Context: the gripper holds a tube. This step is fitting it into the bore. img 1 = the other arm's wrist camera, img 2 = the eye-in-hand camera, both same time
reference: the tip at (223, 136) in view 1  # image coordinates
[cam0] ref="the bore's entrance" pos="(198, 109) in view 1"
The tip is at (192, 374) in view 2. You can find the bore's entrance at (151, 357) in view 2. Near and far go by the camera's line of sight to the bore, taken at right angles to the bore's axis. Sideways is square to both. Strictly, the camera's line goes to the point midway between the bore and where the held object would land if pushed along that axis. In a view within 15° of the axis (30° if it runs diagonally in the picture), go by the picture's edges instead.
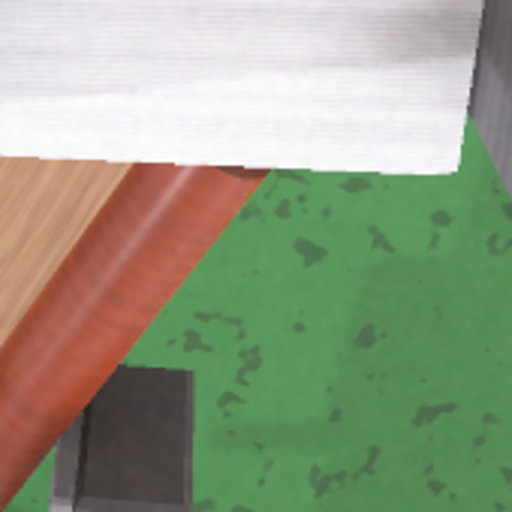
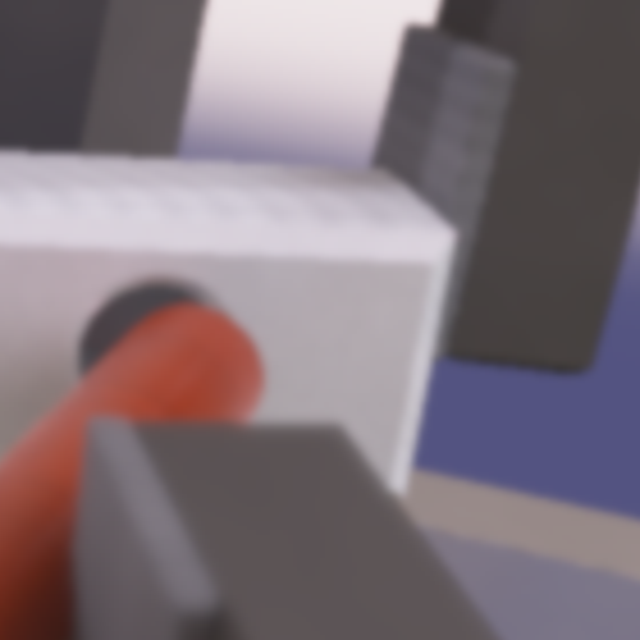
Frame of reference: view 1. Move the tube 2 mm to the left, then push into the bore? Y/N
No. Swing the tube's back end 28° to the right, pivoting on its tip. Then make that move, and guide it straight in.
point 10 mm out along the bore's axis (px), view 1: (193, 195)
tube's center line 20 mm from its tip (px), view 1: (119, 274)
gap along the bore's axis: 3 mm
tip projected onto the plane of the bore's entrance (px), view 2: (183, 360)
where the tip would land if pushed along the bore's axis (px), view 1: (224, 109)
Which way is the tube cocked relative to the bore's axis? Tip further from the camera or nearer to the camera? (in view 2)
further
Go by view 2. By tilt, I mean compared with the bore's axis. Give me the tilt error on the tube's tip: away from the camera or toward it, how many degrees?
Away from the camera, 16°
